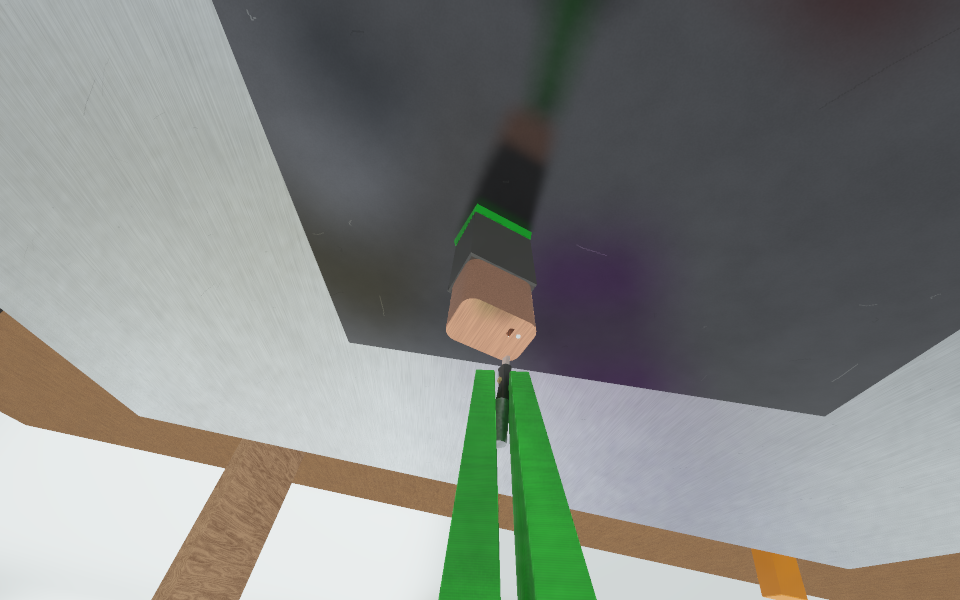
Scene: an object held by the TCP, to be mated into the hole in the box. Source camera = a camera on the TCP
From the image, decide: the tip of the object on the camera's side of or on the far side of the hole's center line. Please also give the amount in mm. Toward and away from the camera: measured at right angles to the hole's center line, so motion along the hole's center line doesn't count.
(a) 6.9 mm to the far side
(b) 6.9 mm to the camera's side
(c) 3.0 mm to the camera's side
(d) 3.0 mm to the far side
d
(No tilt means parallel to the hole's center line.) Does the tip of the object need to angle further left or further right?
Further left
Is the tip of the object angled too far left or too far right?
Too far right
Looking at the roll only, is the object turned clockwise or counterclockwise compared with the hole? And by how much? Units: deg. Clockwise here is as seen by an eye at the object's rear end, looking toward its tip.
Can't tell exactly from this view: somewhere between 27° clockwise and 4° counterclockwise. A closer look or another angle would help.
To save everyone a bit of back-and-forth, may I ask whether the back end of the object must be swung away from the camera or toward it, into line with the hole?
Toward
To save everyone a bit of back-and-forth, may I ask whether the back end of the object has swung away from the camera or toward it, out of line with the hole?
Away
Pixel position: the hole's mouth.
(509,332)
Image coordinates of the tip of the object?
(505,357)
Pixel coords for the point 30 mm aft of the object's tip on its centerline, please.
(500,427)
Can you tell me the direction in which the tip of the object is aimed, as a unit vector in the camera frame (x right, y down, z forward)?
[0.11, -0.69, 0.71]
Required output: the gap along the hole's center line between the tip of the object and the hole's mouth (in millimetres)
11.9 mm
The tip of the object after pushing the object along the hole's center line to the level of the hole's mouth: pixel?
(505,338)
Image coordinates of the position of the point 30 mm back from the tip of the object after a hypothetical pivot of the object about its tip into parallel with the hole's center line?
(507,419)
